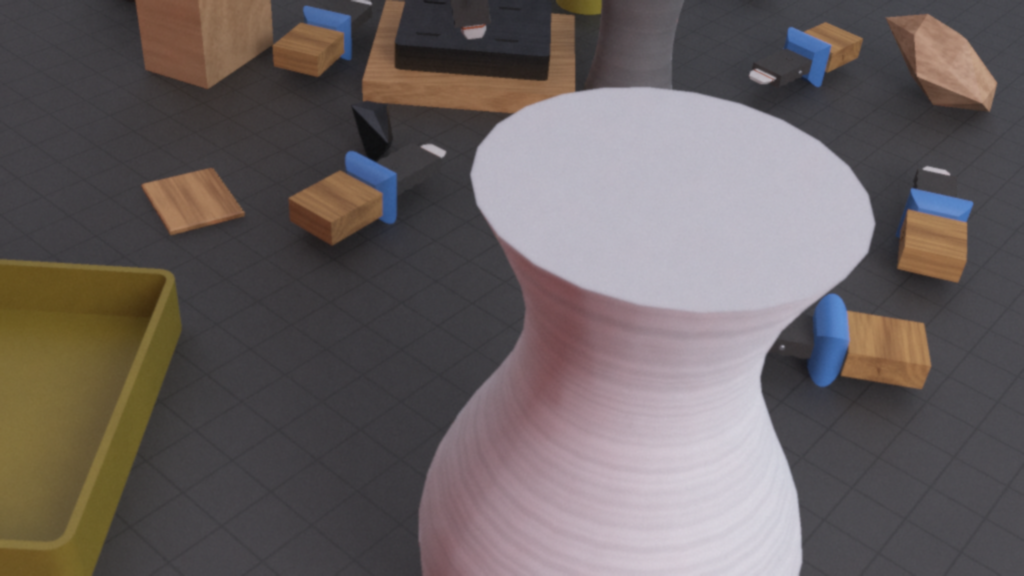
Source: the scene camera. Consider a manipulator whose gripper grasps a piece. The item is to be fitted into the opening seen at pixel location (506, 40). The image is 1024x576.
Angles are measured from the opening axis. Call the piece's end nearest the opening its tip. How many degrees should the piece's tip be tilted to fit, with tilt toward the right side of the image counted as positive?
-9.7°
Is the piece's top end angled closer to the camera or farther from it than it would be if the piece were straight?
It's angled closer to the camera.
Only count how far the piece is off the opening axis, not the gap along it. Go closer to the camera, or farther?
Farther.
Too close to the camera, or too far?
Too close.
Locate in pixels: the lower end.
(474, 37)
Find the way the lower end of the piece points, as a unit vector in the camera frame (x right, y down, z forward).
[0.10, 0.73, 0.68]
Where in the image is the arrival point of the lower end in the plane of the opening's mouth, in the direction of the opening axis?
(474, 41)
